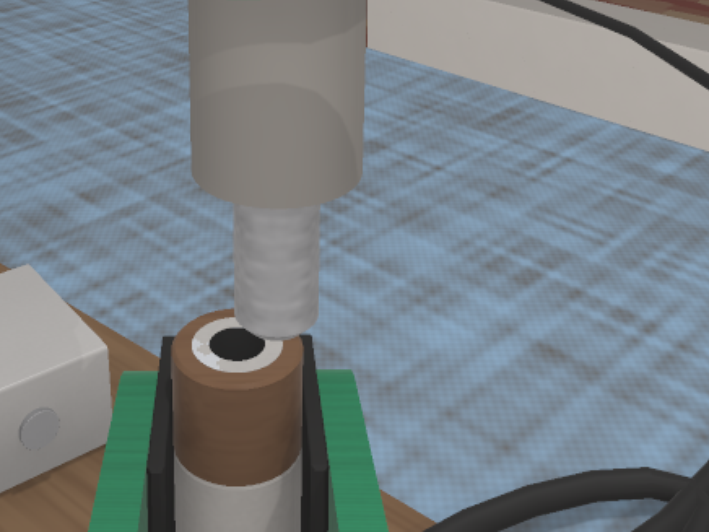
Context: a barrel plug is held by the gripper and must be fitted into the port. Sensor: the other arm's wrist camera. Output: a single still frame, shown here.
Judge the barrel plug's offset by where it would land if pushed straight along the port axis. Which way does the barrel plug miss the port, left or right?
right

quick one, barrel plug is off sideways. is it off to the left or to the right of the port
to the right

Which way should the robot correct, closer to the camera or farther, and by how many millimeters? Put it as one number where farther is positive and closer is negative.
+39.6 mm

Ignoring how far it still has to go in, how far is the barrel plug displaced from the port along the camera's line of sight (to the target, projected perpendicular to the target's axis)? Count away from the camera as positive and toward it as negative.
-39.6 mm

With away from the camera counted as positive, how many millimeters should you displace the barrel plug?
39.6 mm
